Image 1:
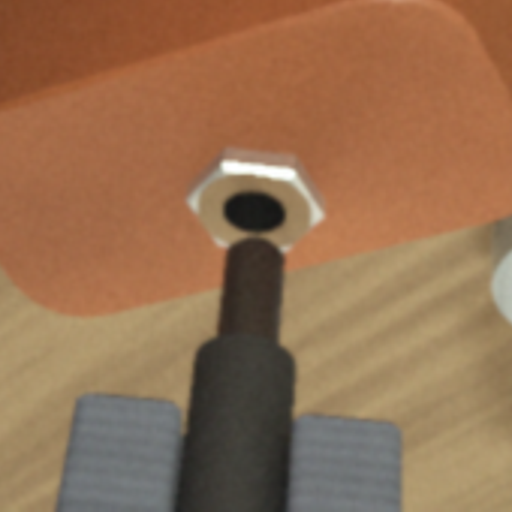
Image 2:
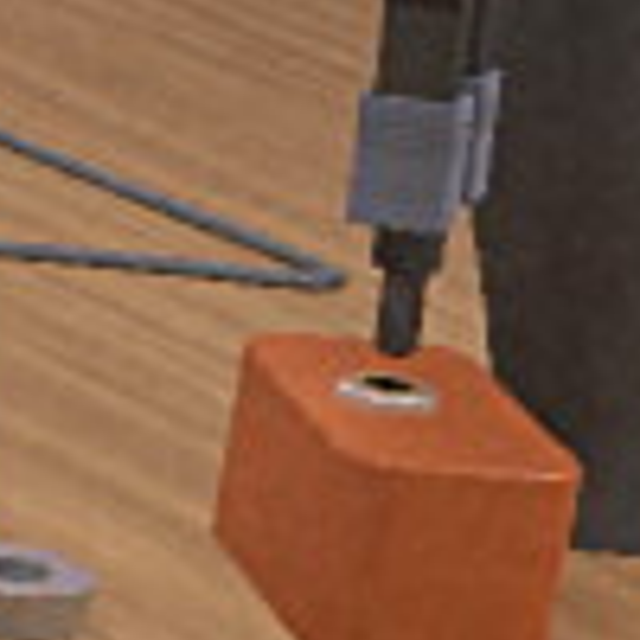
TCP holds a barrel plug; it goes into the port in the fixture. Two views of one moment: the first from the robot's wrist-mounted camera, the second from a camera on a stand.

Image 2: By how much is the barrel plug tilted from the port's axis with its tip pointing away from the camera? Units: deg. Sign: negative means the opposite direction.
0

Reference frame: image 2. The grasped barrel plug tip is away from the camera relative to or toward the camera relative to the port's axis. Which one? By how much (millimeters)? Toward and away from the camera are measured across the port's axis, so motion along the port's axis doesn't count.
Toward, 1 mm

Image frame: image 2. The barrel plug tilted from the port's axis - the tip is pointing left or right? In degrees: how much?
Right, 3°

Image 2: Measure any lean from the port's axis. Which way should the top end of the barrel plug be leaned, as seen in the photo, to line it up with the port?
Right
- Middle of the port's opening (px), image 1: [254, 212]
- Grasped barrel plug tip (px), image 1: [256, 249]
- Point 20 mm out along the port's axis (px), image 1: [232, 413]
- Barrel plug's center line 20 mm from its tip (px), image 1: [235, 470]
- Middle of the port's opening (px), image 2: [388, 384]
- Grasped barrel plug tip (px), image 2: [395, 353]
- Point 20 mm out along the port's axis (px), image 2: [417, 227]
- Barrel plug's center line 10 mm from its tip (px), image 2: [405, 273]
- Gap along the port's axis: 4 mm
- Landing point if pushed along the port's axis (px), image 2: [389, 386]
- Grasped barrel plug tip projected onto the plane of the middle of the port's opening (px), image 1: [260, 211]
